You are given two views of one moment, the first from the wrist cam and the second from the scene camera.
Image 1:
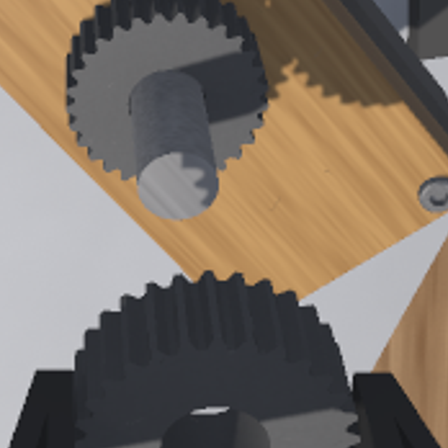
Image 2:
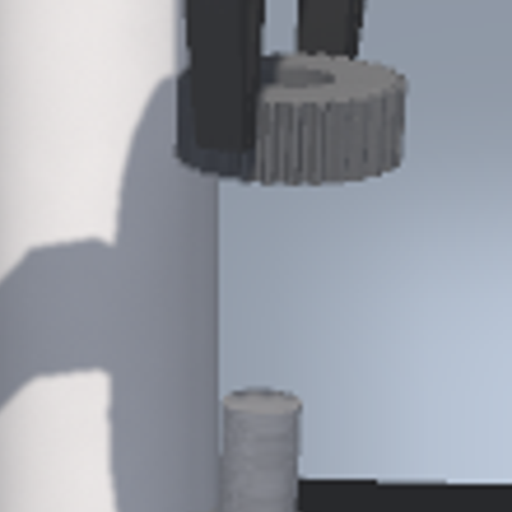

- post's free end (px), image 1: (178, 186)
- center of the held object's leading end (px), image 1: (206, 376)
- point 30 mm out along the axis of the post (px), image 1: (196, 320)
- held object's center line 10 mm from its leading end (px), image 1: (213, 435)
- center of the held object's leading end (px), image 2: (288, 157)
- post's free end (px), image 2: (261, 401)
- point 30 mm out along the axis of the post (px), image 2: (271, 210)
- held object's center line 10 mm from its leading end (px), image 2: (291, 90)
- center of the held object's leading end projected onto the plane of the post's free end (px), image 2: (275, 402)
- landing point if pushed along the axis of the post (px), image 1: (181, 197)
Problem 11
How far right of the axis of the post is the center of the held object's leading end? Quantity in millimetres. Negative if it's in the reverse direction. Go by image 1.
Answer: 0.3
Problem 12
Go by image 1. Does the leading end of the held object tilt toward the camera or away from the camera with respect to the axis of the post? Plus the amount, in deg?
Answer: 0°
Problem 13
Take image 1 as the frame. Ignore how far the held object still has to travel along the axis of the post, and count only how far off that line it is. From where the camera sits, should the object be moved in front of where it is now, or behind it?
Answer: in front
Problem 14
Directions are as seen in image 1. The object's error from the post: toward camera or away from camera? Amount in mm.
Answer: Away from camera, 2.0 mm.
